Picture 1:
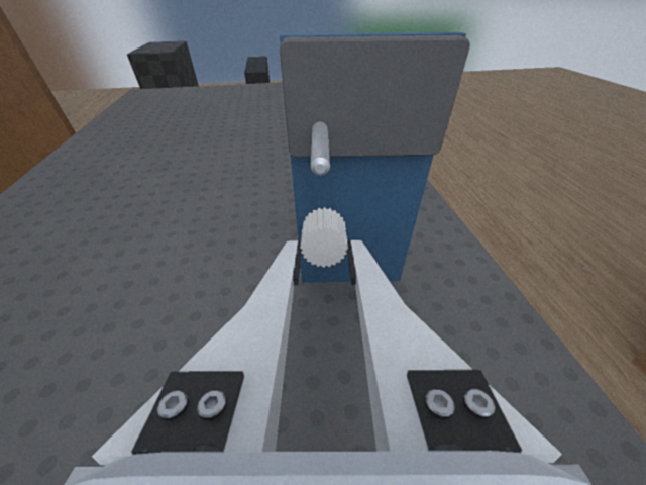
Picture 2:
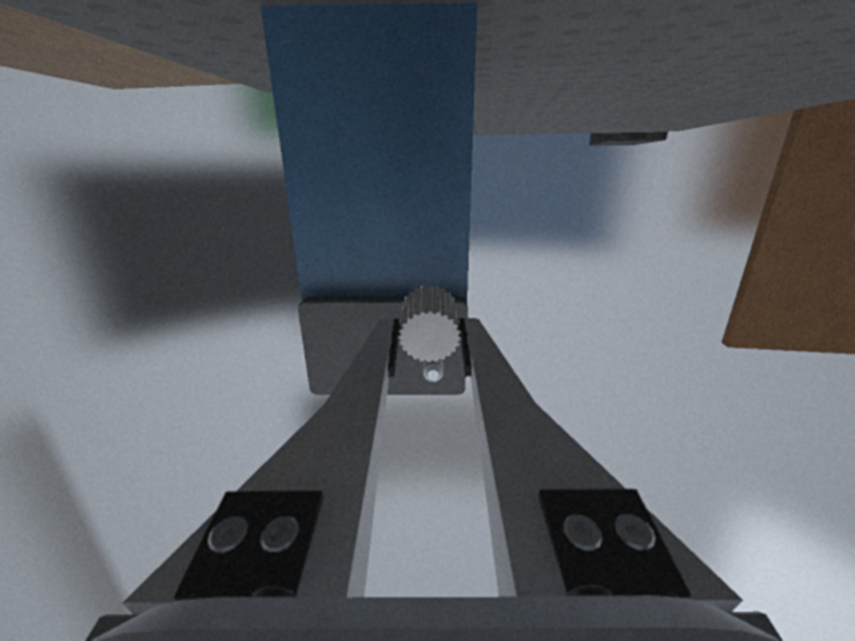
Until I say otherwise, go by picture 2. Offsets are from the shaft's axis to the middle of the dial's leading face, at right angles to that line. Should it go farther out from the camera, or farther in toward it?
Farther out from the camera, 29.5 mm.

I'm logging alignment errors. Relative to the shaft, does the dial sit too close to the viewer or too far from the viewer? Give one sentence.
It sits too close to the viewer.

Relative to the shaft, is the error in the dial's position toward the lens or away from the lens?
Toward the lens

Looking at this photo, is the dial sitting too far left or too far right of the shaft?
It's sitting too far left.

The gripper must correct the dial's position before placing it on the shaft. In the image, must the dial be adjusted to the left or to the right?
To the right

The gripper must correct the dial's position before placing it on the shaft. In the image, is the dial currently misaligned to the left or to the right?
To the left

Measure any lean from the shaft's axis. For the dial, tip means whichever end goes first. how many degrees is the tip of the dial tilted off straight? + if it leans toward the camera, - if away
+10°

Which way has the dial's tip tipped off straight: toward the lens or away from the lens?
Toward the lens, by 10°.

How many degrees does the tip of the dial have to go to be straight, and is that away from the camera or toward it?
10°, away from the camera
